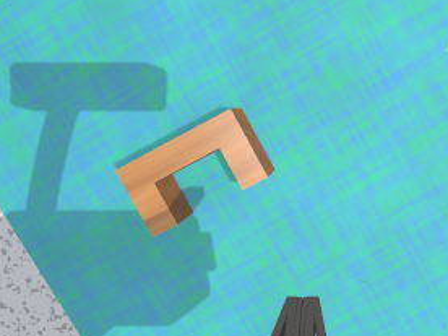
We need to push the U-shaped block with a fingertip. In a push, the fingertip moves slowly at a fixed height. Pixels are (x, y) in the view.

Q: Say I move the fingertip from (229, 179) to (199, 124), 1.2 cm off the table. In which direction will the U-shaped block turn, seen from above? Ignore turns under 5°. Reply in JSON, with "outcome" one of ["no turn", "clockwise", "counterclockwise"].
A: {"outcome": "counterclockwise"}

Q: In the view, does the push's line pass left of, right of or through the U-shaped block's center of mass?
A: Right of it

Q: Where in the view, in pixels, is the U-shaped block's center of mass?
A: (195, 163)

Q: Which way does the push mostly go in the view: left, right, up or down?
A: up
